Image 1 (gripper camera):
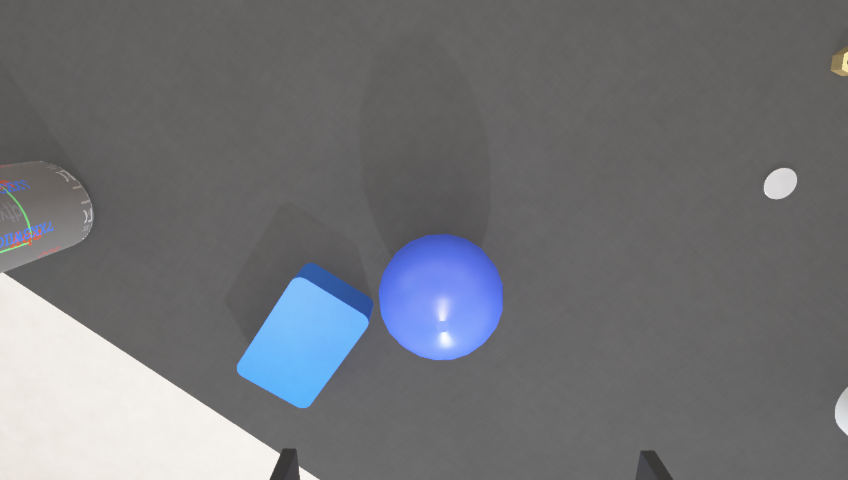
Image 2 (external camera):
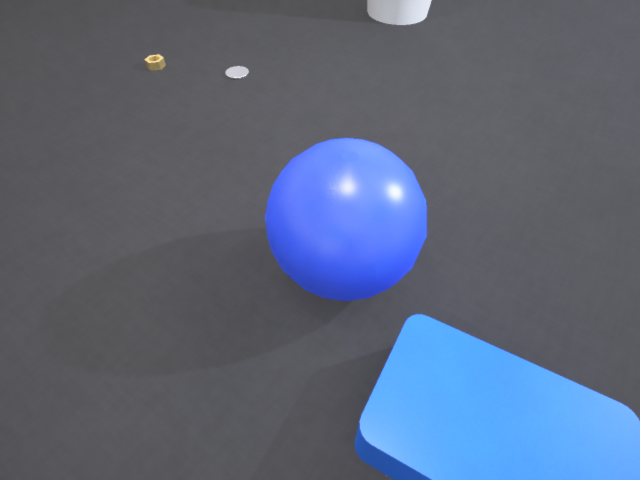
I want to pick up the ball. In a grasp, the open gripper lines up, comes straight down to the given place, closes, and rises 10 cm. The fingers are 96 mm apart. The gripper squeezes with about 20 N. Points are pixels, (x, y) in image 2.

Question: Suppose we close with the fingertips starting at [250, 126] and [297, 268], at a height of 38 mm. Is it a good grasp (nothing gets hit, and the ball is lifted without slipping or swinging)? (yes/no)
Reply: no
